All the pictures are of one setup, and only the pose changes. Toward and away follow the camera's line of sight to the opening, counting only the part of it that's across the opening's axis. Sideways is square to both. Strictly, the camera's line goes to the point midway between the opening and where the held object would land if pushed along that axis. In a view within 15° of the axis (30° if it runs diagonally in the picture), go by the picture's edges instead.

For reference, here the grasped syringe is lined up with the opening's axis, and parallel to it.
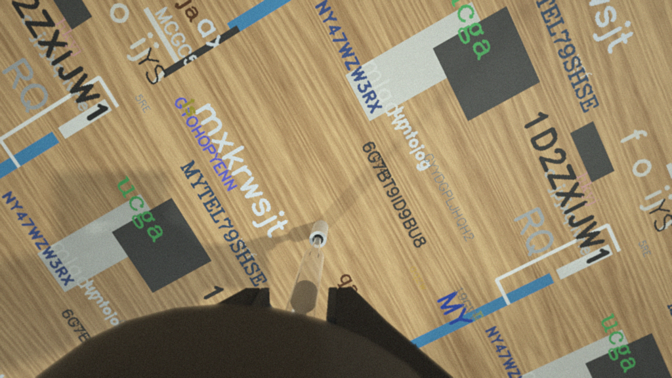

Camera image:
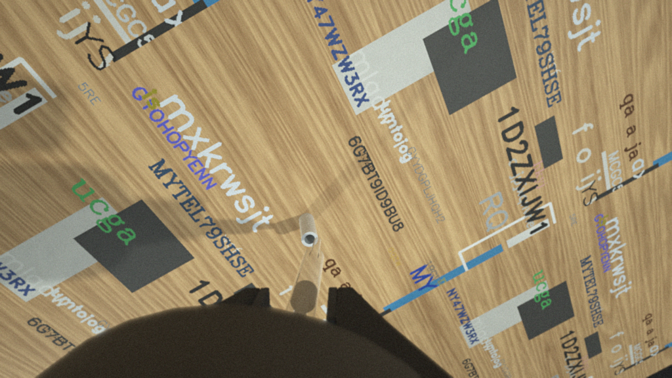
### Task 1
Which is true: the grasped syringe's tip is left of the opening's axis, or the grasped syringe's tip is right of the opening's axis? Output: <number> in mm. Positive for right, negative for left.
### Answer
3.9
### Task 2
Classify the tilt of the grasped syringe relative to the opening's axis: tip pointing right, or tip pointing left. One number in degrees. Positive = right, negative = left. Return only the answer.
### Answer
8.2
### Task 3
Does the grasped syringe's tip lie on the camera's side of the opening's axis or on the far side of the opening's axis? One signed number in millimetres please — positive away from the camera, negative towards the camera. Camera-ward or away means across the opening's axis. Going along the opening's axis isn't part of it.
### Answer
-1.9
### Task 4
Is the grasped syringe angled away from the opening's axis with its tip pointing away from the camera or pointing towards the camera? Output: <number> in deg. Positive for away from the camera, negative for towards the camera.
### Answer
14.1
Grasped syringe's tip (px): (317, 240)
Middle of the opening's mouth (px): (309, 239)
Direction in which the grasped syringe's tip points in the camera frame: [0.01, -0.14, 0.99]

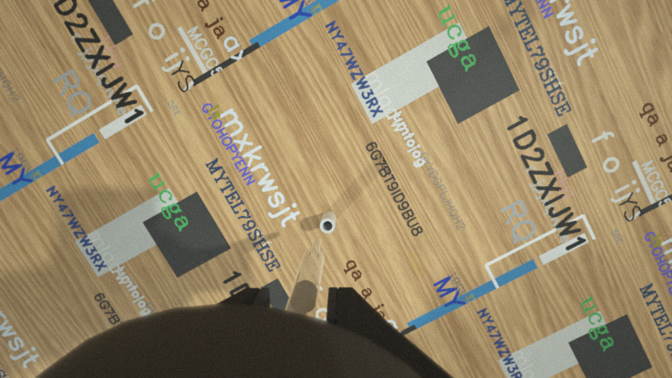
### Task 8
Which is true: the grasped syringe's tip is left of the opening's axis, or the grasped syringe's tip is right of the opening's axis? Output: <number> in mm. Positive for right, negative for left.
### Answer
-4.0
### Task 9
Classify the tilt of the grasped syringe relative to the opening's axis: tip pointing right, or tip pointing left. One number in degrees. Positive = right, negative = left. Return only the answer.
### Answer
0.1
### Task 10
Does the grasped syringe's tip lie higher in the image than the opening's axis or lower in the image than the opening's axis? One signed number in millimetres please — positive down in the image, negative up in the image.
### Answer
1.9
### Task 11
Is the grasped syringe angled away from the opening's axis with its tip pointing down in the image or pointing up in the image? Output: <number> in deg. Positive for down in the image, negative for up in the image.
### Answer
-2.1
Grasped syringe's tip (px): (317, 240)
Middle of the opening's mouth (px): (327, 225)
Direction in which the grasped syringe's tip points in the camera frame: [0.01, -0.14, 0.99]

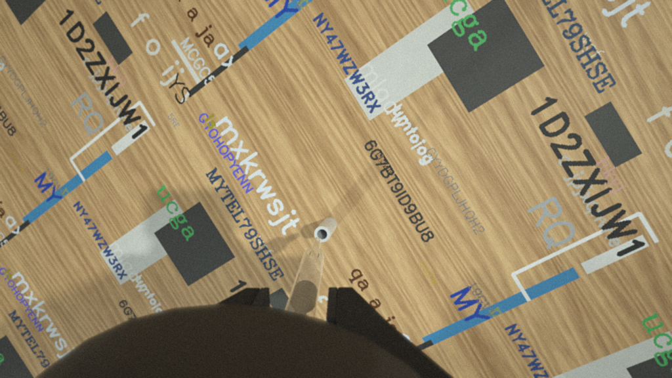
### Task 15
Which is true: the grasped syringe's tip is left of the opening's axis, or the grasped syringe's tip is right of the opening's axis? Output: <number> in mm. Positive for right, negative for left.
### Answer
0.3
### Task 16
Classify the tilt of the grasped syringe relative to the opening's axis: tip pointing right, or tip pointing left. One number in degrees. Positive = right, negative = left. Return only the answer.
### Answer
-8.7
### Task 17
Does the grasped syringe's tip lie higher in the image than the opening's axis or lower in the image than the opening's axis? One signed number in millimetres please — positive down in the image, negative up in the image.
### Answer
-0.1
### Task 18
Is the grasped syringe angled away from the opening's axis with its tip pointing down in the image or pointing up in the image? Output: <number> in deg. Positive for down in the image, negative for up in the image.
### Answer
-1.1
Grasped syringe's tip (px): (317, 240)
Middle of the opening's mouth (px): (322, 234)
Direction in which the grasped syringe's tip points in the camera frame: [0.01, -0.14, 0.99]

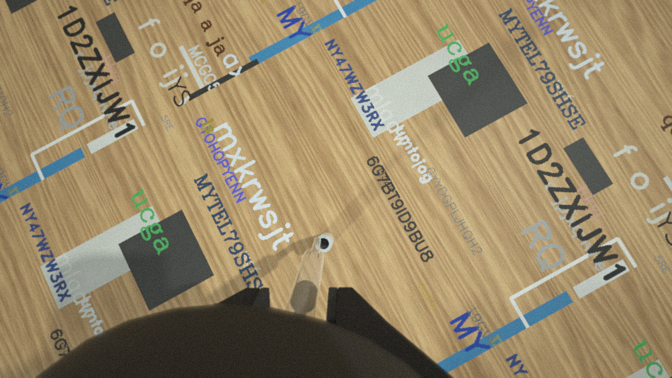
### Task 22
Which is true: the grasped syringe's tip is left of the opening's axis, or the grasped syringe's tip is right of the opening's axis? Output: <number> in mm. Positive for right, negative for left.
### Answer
-2.9
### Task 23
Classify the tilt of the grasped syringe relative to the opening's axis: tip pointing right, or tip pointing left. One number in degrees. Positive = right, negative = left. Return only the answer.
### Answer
-0.9
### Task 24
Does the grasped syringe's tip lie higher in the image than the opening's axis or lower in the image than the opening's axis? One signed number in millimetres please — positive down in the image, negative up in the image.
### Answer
-1.8
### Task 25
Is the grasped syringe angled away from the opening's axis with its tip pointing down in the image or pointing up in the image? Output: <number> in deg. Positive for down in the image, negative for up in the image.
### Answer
-13.4
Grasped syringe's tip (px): (317, 240)
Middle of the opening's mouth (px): (323, 243)
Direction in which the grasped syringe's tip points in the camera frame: [0.01, -0.14, 0.99]

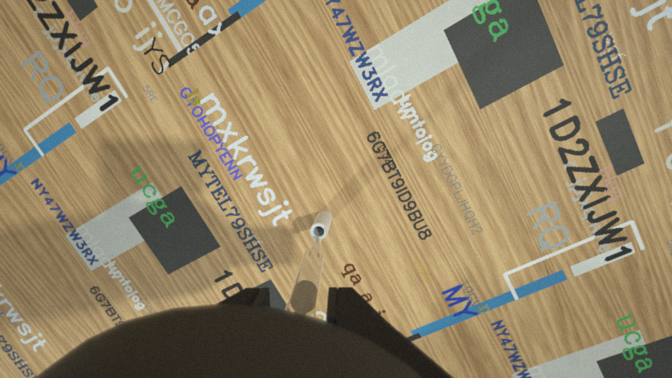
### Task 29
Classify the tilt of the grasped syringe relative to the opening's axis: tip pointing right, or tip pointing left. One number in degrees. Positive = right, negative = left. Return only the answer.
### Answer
-2.6
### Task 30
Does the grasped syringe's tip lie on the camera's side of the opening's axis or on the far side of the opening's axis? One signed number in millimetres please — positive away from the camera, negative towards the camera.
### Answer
3.4
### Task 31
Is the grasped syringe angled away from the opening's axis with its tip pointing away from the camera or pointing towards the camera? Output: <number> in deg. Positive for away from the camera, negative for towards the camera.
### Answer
5.9
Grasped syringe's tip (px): (317, 240)
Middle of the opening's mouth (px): (318, 231)
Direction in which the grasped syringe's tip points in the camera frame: [0.01, -0.14, 0.99]

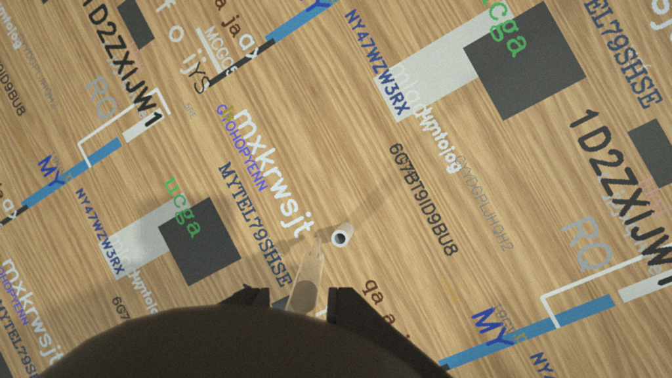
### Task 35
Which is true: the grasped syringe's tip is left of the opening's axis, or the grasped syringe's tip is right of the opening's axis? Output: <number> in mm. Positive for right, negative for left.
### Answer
-11.2
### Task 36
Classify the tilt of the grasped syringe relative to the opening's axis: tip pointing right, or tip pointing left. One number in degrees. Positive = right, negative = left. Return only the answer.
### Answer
-9.1
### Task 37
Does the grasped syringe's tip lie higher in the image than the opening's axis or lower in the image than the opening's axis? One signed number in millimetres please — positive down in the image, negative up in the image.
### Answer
0.9
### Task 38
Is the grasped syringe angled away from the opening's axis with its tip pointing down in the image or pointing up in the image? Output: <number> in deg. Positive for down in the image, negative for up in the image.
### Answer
-4.6
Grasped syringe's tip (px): (317, 240)
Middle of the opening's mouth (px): (339, 238)
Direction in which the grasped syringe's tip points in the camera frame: [0.01, -0.14, 0.99]

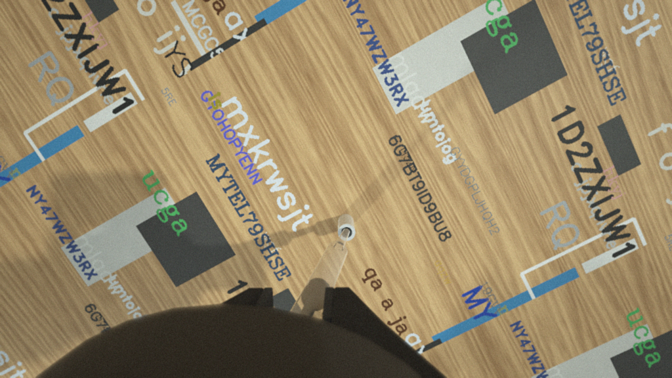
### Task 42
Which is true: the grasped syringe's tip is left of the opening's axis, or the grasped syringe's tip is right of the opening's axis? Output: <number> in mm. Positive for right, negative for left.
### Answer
-0.1
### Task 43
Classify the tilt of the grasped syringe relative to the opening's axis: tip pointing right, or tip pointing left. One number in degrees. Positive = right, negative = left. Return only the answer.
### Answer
11.0
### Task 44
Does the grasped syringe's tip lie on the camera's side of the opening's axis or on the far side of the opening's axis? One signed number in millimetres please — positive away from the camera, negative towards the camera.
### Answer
-1.3
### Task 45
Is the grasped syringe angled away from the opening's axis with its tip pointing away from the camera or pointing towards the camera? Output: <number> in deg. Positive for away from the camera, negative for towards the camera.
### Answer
-3.6
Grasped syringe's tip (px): (346, 231)
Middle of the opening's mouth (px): (346, 232)
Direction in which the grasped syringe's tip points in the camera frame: [0.20, -0.21, 0.96]
